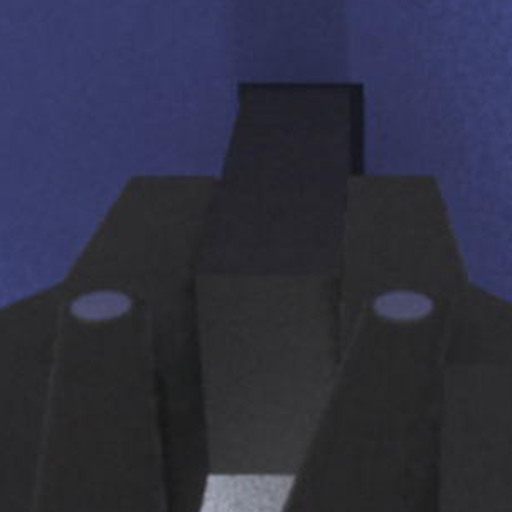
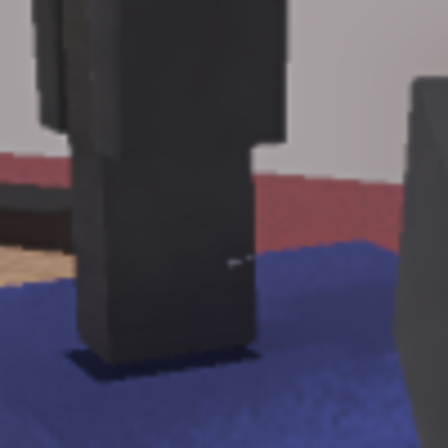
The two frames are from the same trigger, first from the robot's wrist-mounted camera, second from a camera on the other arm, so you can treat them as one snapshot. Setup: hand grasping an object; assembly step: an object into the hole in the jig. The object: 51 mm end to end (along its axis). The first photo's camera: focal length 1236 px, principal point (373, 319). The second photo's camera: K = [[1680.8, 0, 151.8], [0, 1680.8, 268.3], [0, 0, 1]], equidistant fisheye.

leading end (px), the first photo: (298, 170)
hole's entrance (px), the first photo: (303, 173)
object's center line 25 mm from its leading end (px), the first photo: (288, 257)
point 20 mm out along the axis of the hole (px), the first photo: (294, 239)
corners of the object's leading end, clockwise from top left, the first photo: (243, 89), (349, 89), (350, 246), (251, 247)
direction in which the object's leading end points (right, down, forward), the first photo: [-0.01, -0.48, 0.87]
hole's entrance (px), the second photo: (161, 355)
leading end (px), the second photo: (166, 341)
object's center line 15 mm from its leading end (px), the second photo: (163, 235)
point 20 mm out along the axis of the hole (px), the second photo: (156, 213)
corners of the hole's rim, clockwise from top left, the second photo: (60, 352), (218, 329), (265, 358), (98, 383)
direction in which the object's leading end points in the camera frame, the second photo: [0.04, 0.97, 0.25]
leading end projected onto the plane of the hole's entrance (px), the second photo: (167, 353)
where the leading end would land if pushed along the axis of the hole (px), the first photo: (299, 165)
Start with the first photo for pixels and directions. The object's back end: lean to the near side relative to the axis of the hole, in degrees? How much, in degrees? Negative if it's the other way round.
0
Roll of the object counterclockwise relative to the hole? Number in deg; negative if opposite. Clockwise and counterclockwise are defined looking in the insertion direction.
0
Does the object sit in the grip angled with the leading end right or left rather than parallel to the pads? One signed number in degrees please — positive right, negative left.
0
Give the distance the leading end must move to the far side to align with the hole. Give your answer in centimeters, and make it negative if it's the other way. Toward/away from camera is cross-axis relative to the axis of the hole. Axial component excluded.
0.10
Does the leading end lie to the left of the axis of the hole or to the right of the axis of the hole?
left
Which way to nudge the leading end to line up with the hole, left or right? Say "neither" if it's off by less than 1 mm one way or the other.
neither
